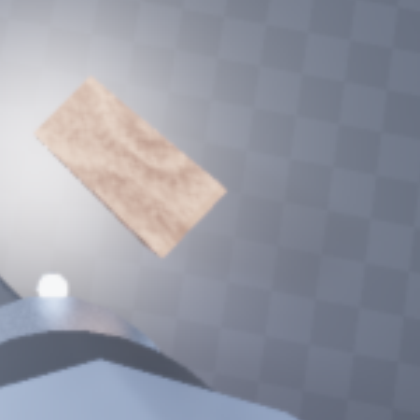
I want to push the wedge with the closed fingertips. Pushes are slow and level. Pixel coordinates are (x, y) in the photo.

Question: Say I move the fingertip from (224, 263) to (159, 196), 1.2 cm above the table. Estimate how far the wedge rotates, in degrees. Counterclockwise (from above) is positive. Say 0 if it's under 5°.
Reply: 0
